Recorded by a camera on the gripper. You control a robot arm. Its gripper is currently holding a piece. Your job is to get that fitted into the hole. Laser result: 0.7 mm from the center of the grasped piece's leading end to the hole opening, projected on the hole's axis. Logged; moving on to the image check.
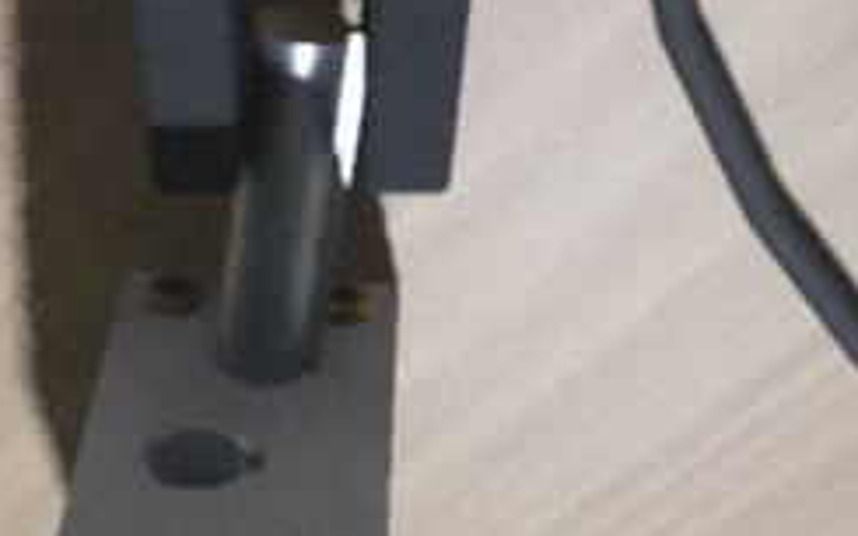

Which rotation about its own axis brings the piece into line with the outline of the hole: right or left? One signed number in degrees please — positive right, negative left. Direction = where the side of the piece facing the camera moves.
-4

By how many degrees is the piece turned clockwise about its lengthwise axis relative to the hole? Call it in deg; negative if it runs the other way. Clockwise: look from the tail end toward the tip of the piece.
-4

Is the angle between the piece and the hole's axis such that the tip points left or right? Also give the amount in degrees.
6 degrees left

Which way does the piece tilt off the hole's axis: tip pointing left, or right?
Left

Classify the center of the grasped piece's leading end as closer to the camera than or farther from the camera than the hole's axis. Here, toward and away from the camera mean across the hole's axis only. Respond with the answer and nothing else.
Farther

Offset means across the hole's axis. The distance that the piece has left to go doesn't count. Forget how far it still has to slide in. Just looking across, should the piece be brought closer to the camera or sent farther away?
closer

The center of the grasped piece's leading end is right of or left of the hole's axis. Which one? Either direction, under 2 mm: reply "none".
Right

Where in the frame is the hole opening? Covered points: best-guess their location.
[195, 455]

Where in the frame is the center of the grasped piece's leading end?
[259, 360]

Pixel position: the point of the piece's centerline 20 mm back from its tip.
[284, 175]

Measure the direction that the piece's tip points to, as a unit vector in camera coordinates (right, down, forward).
[-0.12, 0.86, 0.49]

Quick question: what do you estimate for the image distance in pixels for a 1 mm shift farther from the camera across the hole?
6.8

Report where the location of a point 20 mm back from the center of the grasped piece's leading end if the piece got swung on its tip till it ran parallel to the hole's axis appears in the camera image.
[262, 173]

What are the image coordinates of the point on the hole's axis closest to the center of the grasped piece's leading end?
[195, 449]
